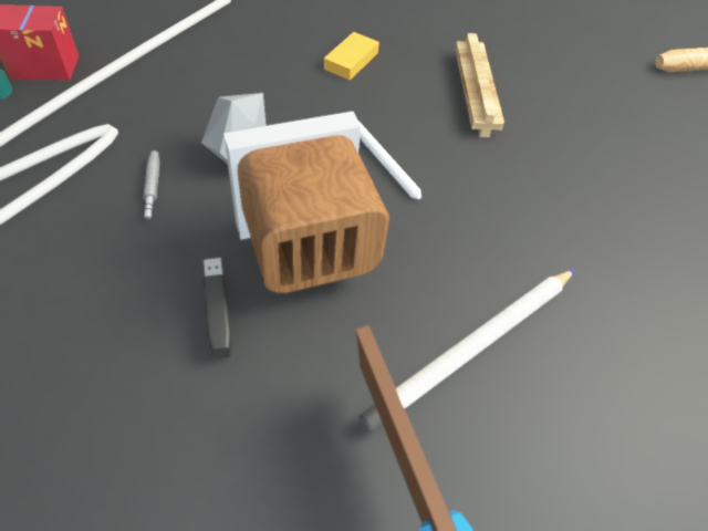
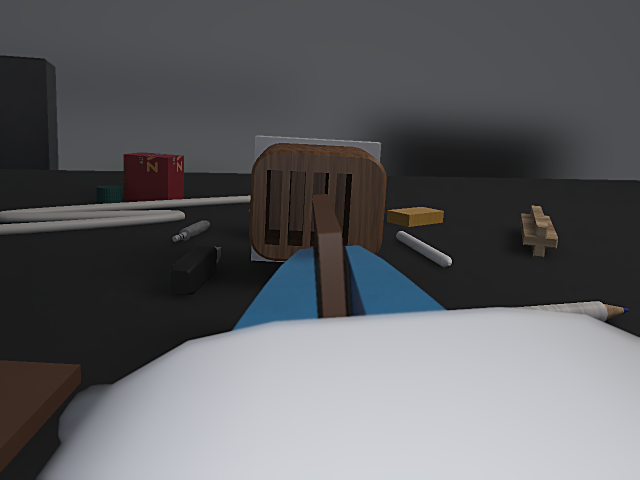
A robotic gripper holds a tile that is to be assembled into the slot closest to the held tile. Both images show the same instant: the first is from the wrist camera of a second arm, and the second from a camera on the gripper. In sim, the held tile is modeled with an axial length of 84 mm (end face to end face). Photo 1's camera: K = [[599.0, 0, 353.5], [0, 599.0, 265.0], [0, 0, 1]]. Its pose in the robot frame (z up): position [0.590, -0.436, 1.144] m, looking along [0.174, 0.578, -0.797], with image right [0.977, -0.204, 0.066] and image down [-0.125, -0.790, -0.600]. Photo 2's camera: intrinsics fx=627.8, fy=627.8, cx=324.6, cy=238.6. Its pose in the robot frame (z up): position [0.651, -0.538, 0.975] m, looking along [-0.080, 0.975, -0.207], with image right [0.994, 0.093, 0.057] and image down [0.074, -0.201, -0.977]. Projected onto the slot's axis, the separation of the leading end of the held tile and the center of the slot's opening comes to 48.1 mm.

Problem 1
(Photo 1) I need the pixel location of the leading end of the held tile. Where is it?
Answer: (364, 346)
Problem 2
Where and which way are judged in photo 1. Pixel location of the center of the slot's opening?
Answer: (328, 254)
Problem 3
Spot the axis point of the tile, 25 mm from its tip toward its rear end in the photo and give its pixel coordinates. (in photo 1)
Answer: (385, 400)
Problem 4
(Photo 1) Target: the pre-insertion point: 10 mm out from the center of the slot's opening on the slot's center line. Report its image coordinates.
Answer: (335, 271)
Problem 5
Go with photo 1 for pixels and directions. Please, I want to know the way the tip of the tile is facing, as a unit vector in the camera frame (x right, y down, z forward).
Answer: [-0.33, -0.74, 0.58]
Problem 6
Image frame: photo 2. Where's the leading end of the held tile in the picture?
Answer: (322, 238)
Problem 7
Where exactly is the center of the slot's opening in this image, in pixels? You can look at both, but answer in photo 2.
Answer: (319, 210)
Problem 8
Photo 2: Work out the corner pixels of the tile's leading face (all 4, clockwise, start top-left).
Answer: (312, 194), (327, 193), (332, 280), (317, 281)
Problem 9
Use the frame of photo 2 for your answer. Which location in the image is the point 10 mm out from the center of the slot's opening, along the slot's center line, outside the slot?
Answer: (319, 214)
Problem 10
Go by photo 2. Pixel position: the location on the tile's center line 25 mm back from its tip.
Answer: (324, 251)
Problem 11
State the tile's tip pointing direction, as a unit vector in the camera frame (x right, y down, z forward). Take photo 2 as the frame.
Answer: [-0.03, -0.17, 0.99]
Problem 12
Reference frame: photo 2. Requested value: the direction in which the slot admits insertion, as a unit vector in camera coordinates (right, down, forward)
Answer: [-0.03, -0.21, 0.98]
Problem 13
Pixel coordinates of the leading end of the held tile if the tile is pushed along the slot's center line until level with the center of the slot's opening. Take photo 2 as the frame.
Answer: (319, 214)
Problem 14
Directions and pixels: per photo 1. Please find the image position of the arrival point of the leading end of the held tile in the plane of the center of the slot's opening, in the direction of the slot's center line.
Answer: (328, 257)
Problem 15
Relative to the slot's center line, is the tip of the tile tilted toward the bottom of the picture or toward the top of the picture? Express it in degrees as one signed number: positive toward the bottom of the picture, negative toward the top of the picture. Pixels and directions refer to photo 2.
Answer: 2
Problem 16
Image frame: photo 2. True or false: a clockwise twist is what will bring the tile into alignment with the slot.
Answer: True
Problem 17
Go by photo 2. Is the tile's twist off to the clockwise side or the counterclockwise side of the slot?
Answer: counterclockwise
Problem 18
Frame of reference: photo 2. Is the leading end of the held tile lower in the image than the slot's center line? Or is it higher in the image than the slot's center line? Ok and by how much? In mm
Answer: 2 mm lower
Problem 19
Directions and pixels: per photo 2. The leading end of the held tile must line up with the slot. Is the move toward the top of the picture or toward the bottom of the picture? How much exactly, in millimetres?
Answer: 2 mm up
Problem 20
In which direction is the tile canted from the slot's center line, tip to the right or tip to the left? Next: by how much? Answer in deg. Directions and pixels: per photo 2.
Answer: 0°
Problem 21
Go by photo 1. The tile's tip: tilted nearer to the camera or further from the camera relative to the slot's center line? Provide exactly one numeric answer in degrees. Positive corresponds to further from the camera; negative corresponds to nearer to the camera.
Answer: 2
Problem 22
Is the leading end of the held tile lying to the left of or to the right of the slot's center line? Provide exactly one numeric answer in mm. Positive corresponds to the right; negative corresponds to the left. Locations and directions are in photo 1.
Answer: -1
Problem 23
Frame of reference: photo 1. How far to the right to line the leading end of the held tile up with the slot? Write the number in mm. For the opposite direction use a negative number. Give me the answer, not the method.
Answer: 1
